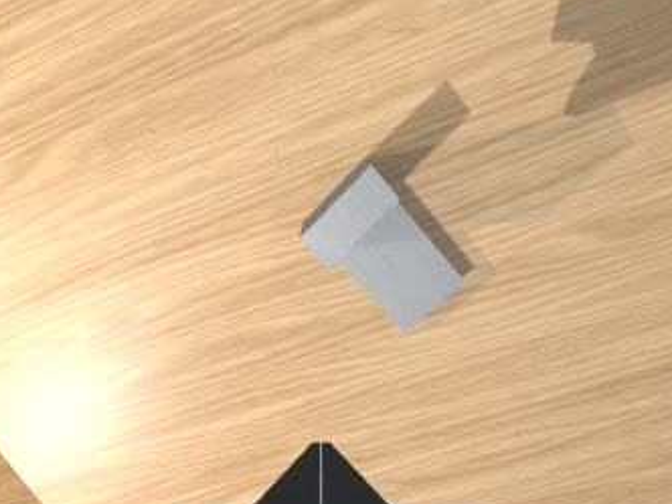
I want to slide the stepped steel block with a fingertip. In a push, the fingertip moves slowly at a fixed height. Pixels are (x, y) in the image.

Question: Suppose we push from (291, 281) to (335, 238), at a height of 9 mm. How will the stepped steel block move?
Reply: It slides, and turns clockwise by about 15° (seen from above).
